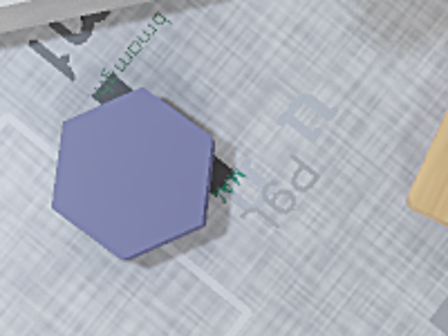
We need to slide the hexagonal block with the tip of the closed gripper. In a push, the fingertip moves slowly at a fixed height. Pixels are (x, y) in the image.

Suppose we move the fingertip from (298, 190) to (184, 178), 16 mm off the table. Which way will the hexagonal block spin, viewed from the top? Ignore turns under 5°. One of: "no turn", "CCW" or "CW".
no turn
